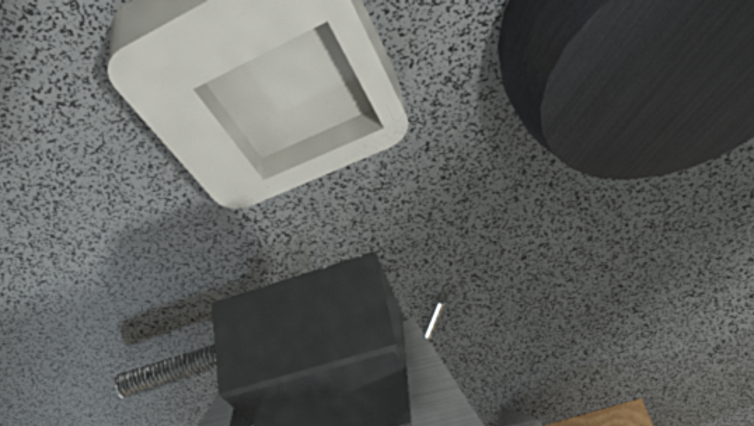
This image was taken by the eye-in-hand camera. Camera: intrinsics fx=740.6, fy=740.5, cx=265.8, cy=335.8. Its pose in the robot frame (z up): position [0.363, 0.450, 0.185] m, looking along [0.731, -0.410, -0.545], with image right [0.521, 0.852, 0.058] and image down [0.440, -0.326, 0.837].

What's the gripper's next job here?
Tilt the grasped item's tail end 3° left, pivoting on its leading end. Twist it 7° counterclockwise, as seen from its tail end. Then slide it straight in.
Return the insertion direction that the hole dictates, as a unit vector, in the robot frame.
[0.00, 0.00, -1.00]
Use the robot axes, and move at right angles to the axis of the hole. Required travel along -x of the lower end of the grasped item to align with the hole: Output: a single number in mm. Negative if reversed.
+1
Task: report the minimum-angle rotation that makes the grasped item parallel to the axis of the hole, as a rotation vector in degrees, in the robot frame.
[2, -3, 0]
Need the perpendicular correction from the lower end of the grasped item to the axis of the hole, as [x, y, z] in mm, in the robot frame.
[-1.0, 0.1, 0.0]
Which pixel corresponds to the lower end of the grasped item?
[317, 316]
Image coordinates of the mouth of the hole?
[292, 109]
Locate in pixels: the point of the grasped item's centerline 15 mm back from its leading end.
[326, 373]
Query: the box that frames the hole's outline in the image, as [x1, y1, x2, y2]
[193, 21, 384, 180]
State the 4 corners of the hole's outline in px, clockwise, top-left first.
[193, 89], [327, 21], [384, 128], [263, 180]
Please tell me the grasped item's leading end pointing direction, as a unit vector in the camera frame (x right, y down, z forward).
[-0.11, -0.85, 0.52]
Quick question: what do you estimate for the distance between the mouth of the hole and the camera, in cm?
21.8 cm
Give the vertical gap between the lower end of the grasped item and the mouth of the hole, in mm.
70
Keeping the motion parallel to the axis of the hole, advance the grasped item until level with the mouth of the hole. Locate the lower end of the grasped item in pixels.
[293, 111]
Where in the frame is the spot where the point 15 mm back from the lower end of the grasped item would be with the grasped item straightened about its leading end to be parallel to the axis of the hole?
[323, 373]
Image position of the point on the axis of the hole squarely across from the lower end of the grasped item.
[315, 314]
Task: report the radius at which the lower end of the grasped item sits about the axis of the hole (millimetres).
1
